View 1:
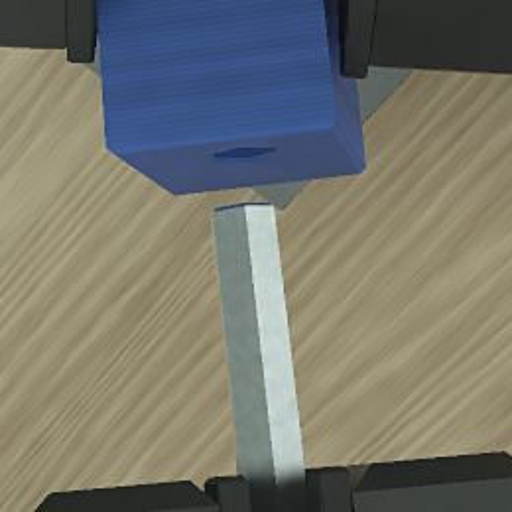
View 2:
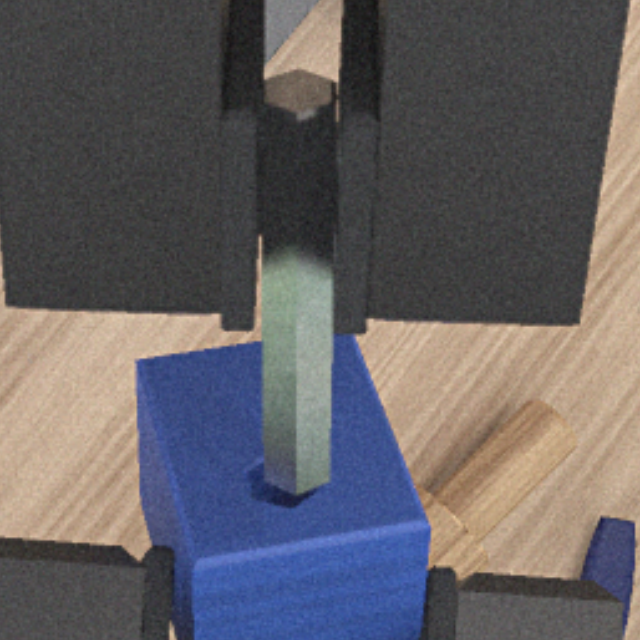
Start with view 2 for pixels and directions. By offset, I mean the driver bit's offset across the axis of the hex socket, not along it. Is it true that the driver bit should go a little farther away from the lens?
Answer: Yes
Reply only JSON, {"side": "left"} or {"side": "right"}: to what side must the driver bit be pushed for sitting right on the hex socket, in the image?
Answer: {"side": "left"}
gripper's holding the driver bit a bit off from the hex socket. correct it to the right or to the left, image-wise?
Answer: to the left
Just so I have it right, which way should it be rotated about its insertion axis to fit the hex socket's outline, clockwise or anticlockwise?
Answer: Anticlockwise
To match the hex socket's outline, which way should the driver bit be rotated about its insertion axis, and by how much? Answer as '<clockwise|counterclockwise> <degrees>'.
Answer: counterclockwise 15.2
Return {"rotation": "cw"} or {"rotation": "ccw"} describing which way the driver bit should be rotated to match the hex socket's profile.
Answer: {"rotation": "ccw"}
